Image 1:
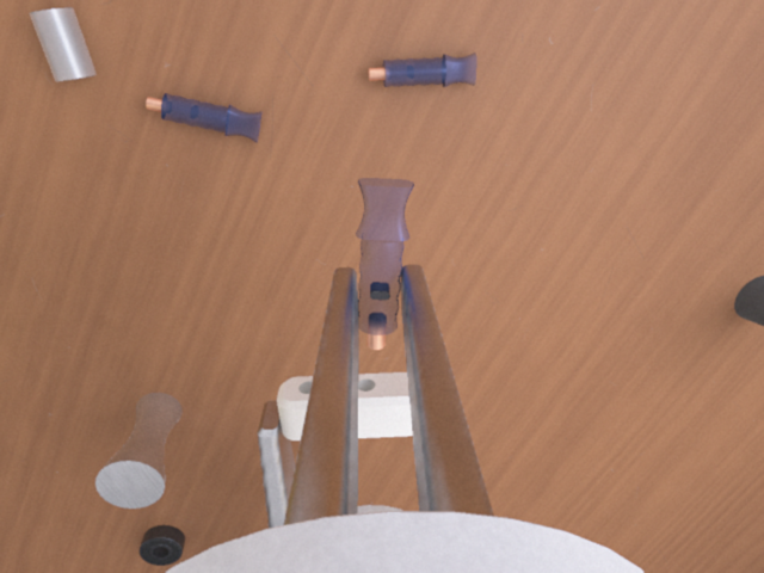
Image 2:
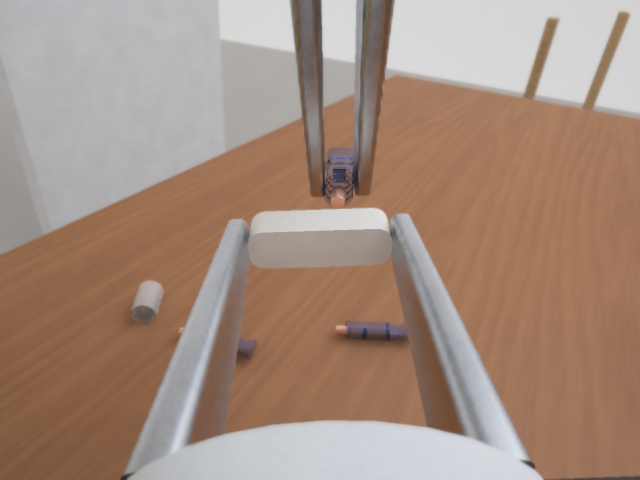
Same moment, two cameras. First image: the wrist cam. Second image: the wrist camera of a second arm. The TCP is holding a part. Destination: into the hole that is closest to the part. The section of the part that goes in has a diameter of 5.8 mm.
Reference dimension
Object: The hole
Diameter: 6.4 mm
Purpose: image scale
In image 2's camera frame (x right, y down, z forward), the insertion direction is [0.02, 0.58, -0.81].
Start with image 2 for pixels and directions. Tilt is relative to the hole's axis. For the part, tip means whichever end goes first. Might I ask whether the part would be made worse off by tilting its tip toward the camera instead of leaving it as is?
Yes

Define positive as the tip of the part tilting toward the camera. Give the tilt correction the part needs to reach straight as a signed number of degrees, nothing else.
-4

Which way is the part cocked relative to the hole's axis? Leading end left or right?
Left

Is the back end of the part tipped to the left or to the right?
right

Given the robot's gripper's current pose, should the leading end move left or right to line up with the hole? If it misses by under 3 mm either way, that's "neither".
Left
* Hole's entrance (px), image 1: (366, 385)
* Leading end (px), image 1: (375, 345)
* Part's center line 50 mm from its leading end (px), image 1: (385, 195)
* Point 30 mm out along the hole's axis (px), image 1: (361, 310)
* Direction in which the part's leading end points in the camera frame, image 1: [-0.06, 0.89, 0.45]
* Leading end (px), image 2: (337, 202)
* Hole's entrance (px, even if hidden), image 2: (329, 225)
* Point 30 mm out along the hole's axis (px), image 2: (327, 188)
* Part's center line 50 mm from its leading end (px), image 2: (341, 158)
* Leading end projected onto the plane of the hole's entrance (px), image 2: (339, 224)
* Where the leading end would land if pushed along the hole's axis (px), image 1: (377, 384)
